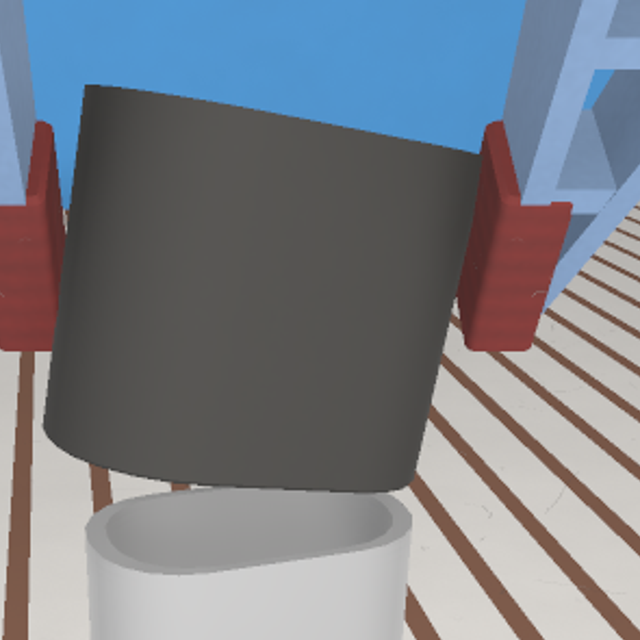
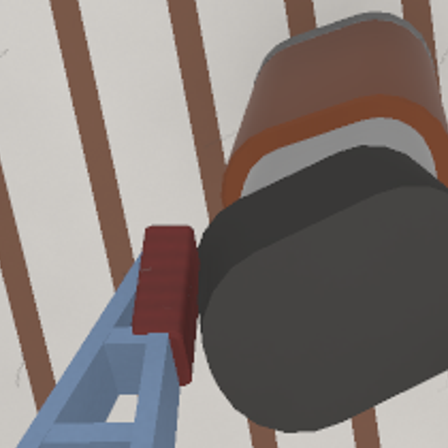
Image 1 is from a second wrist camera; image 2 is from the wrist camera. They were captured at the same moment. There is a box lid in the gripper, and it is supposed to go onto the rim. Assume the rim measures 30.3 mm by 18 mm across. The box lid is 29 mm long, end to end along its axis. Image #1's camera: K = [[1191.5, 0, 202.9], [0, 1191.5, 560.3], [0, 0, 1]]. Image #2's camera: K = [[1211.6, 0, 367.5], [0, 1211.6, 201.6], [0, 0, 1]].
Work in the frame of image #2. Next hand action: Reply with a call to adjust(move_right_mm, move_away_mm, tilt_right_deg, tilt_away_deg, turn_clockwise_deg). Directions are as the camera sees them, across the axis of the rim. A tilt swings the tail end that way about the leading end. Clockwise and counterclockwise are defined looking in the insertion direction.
adjust(1.8, 1.0, -9, 8, 4)
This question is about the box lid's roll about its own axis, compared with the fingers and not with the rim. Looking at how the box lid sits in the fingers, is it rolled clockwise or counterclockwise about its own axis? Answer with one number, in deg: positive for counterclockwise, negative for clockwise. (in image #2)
+23
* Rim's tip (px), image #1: [250, 521]
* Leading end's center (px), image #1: [231, 453]
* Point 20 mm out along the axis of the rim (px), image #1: [254, 305]
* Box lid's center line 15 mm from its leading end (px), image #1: [261, 287]
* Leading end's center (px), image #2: [322, 248]
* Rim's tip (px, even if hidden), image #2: [337, 240]
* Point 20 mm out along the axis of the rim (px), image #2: [334, 299]
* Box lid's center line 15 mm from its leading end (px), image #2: [339, 278]
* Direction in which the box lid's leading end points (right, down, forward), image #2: [-0.17, -0.20, 0.96]
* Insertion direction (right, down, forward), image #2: [-0.01, -0.33, 0.94]
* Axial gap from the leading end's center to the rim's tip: 6.2 mm
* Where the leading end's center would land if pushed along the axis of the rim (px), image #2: [324, 232]
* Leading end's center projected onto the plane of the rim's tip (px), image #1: [231, 515]
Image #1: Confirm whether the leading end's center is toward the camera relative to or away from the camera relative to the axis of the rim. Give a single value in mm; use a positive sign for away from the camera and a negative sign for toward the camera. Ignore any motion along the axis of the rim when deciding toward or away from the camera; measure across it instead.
+1.1
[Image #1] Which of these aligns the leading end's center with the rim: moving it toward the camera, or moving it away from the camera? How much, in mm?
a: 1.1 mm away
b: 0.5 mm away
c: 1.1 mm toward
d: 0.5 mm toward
c
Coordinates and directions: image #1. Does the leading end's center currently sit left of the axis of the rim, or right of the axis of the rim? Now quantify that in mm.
1.8 mm left
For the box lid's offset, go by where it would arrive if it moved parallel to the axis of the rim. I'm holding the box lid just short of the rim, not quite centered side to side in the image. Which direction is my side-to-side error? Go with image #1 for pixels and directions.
Leftward.
